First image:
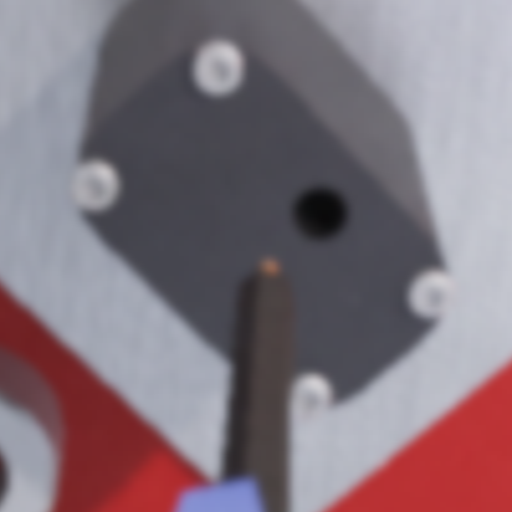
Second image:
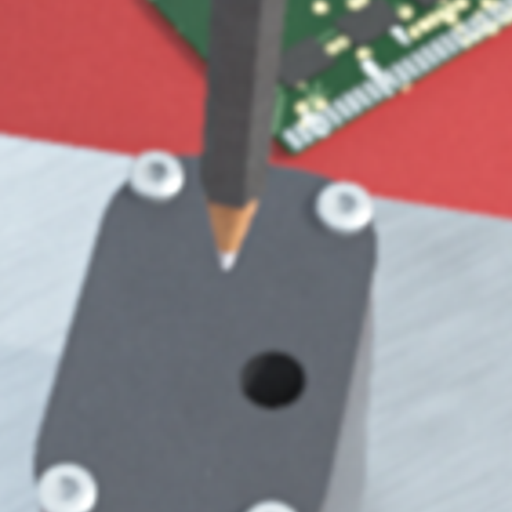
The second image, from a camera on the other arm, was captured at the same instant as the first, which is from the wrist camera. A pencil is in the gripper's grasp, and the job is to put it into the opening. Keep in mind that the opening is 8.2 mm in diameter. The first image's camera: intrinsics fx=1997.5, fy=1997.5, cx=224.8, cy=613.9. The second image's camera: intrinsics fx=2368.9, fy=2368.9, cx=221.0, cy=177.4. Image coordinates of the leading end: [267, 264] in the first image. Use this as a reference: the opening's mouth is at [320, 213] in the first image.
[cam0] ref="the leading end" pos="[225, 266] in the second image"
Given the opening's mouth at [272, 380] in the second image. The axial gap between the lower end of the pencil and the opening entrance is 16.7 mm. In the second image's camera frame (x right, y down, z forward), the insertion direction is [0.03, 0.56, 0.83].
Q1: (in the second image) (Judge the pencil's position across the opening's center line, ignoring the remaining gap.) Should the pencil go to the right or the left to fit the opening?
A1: It should go to the right.

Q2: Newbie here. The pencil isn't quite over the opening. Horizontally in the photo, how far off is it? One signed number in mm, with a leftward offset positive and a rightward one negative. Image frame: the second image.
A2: +5.2 mm

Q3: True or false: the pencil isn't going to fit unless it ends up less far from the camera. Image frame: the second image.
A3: True

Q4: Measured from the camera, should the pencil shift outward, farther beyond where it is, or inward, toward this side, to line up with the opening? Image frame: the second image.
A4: Inward

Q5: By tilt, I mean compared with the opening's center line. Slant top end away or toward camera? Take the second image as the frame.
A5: toward

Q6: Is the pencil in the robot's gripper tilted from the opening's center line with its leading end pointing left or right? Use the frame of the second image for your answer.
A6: Left
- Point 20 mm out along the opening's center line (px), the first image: [325, 266]
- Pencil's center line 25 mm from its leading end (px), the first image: [264, 316]
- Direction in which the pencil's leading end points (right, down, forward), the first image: [0.03, -0.42, 0.90]
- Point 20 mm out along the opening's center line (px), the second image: [271, 293]
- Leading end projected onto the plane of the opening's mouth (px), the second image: [228, 338]
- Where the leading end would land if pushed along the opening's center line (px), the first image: [265, 220]
